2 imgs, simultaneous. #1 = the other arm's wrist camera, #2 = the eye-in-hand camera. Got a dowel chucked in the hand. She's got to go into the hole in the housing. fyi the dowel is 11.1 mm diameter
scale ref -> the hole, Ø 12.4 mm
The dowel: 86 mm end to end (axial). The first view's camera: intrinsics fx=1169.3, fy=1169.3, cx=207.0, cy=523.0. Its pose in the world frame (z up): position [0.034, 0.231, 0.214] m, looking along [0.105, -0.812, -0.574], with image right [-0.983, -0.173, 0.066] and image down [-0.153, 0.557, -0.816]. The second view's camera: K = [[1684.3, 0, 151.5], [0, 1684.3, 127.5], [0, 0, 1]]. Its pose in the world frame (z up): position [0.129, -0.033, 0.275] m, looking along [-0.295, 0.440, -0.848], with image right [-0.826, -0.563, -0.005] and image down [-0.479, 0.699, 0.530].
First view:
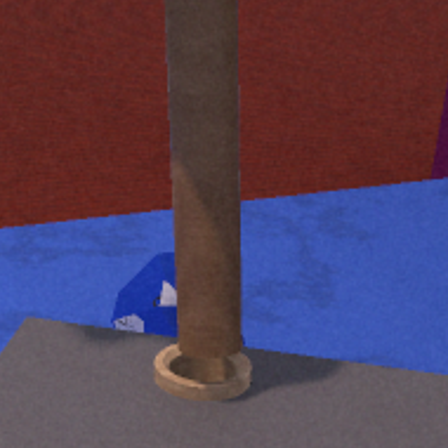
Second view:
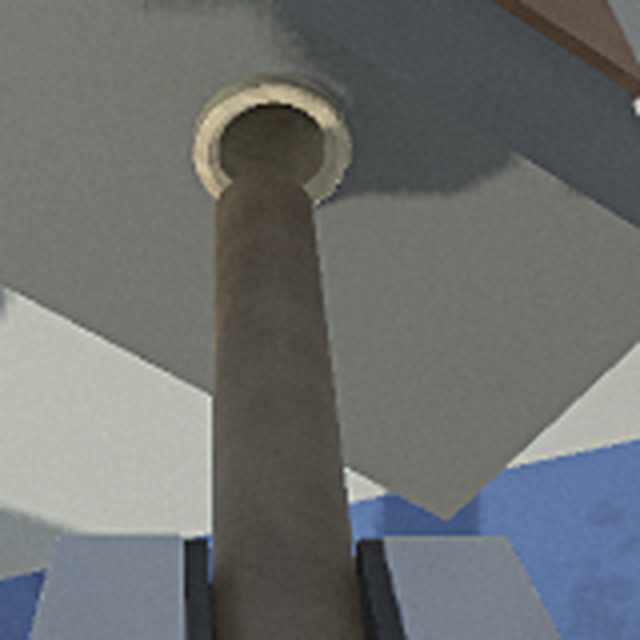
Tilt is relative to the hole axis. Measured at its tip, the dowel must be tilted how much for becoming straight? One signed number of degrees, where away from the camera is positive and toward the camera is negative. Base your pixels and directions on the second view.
-9°
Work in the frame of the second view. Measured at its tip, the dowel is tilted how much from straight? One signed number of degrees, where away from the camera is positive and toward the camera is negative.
+9°
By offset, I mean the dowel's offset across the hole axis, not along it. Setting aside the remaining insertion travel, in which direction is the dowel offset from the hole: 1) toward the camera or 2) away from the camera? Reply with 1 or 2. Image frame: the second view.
2
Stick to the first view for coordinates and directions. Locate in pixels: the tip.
[210, 347]
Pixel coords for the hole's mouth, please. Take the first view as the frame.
[203, 362]
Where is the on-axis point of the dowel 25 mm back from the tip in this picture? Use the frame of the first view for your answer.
[206, 202]
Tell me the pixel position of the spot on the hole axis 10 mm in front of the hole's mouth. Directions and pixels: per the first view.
[207, 311]
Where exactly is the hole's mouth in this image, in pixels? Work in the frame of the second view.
[272, 155]
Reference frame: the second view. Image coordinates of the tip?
[263, 216]
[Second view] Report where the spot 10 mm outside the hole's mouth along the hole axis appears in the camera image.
[277, 205]
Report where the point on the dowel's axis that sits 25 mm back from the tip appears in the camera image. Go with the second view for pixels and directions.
[269, 329]
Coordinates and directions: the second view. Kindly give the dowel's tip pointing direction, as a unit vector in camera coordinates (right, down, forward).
[0.04, -0.39, 0.92]
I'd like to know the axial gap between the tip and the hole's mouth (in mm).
5.3
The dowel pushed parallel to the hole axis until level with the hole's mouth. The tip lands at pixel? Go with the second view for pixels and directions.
[261, 189]
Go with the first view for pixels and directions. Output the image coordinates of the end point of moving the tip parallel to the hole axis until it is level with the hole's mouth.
[208, 374]
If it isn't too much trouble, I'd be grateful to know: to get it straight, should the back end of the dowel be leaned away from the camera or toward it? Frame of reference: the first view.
Toward
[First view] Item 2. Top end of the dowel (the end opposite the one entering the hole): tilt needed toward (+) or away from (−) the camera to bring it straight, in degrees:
7°
